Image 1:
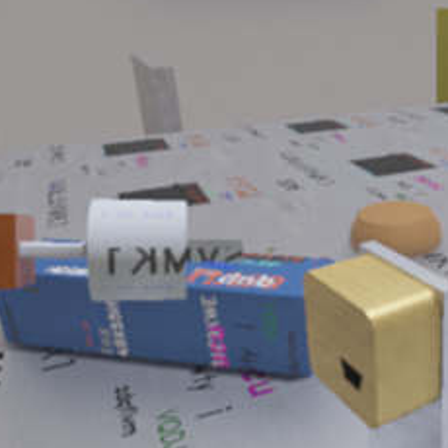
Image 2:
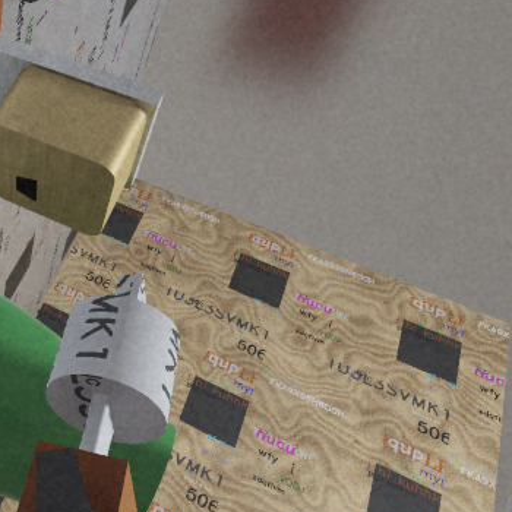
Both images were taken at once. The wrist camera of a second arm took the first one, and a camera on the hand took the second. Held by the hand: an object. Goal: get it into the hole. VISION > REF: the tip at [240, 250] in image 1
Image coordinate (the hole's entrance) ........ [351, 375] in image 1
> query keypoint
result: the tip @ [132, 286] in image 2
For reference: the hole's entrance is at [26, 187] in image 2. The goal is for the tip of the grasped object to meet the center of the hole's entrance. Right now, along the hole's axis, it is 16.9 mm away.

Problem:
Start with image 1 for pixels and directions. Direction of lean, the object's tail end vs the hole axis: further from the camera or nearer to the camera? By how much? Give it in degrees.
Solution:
further, 11°
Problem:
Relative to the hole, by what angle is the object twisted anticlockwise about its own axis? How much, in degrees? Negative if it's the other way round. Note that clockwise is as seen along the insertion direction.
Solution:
19
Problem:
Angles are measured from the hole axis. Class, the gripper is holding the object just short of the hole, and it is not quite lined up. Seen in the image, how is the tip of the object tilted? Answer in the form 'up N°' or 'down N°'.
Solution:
down 16°
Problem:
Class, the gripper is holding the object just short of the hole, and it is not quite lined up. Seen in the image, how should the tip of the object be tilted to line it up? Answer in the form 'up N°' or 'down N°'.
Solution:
up 16°
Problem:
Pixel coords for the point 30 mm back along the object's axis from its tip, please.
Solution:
[72, 250]
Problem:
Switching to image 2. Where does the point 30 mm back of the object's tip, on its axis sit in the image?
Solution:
[98, 431]
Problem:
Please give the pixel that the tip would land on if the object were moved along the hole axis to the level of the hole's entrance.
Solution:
[166, 214]
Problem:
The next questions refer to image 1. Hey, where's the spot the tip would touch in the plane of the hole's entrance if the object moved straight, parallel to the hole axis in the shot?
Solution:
[315, 231]
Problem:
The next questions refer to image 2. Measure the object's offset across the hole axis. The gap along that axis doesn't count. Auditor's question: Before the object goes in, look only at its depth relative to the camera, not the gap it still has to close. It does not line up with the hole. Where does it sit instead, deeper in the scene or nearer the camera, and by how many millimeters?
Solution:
Nearer the camera, 16 mm
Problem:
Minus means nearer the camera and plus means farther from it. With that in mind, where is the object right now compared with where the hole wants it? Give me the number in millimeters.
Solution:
-16 mm
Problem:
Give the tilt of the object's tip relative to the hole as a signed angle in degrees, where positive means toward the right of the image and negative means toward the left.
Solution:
-6°
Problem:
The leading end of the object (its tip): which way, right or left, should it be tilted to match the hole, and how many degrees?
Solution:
Right, 6°
